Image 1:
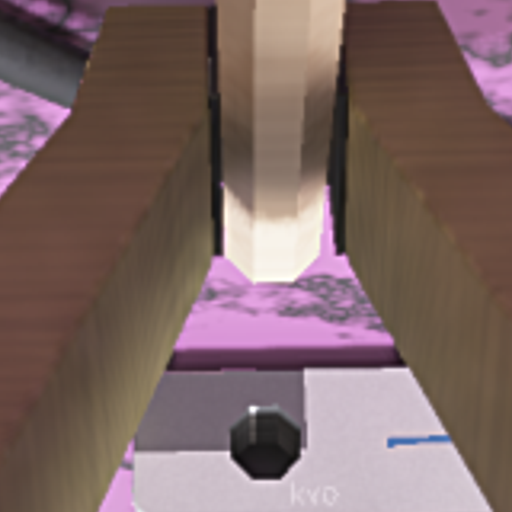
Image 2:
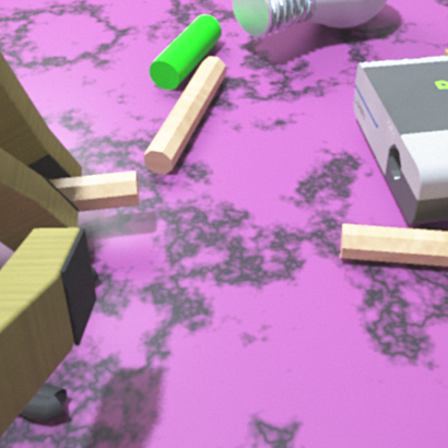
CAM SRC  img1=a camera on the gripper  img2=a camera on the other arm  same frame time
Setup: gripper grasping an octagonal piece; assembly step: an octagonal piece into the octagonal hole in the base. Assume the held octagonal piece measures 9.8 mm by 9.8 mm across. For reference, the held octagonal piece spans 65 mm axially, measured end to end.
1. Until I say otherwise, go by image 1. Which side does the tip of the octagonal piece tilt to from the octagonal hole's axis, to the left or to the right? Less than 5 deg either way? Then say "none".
none

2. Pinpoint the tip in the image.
(271, 237)

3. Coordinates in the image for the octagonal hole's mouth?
(265, 442)

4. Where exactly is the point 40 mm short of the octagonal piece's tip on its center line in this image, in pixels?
(277, 49)

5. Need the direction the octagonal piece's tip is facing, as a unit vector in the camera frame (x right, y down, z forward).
[0.01, 0.59, 0.80]

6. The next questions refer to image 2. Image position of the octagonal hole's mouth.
(394, 161)

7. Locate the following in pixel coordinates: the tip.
(137, 188)

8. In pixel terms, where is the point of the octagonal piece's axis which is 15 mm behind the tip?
(85, 193)

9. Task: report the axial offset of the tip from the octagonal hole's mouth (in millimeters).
79.4 mm

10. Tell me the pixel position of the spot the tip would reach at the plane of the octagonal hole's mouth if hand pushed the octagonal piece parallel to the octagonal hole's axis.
(394, 161)

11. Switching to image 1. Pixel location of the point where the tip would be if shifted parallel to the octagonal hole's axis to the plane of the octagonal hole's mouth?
(265, 441)
